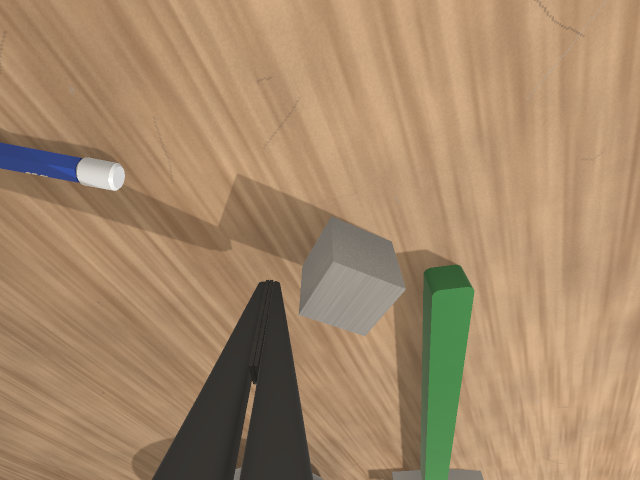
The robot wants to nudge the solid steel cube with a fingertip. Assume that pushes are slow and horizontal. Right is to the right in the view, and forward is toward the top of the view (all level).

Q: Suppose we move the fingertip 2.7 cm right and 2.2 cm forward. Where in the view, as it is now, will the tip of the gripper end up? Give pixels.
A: (335, 248)

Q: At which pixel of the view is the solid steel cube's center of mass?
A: (348, 276)

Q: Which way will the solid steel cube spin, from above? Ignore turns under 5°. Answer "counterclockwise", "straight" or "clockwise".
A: clockwise

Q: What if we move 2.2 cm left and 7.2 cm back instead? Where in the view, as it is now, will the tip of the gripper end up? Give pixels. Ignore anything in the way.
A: (242, 383)

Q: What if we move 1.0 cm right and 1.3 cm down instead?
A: (295, 269)

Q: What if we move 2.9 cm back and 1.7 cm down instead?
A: (280, 307)

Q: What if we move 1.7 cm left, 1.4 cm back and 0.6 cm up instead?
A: (233, 322)

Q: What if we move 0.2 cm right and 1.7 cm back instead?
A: (278, 316)

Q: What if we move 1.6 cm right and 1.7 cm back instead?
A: (308, 315)
